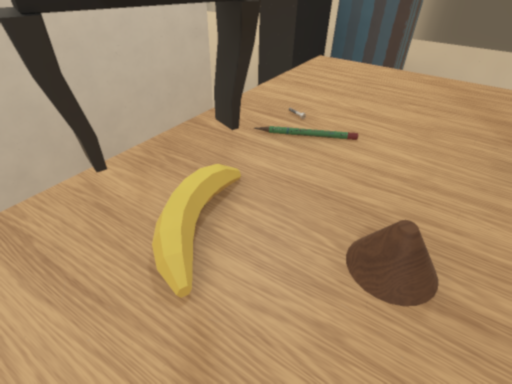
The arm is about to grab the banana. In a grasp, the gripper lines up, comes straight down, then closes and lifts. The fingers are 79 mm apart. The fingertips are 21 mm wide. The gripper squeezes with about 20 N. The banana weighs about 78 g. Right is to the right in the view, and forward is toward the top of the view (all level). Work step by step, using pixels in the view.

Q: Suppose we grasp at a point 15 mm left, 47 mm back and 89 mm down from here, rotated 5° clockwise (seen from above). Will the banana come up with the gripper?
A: Open fingertips: (85, 322) and (204, 268)
Their height above the table: 11 mm
Way in: clear.
The fingers overlap it by 10 mm from their tips.
They meet a corner or a slope.
That's too steep for friction to hold.
Answer: No.
